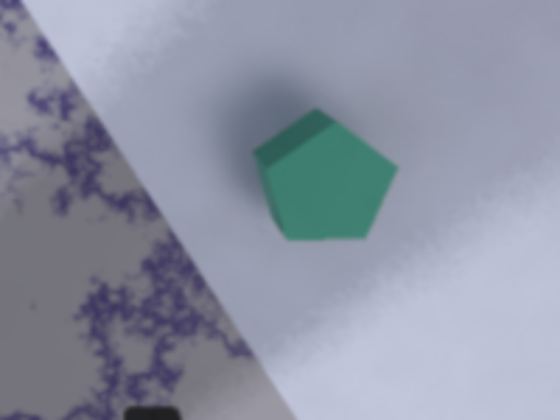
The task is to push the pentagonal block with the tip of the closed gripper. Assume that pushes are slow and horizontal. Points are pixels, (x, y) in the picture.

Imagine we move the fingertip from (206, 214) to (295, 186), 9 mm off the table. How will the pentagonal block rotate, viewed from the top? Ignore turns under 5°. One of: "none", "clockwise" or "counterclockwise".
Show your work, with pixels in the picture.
In the picture, it goes mostly right.
The center of mass is at (320, 178).
The push's line passes through the center of mass.
Pushing right, through the center of mass, slides it with almost no turn.
Answer: none
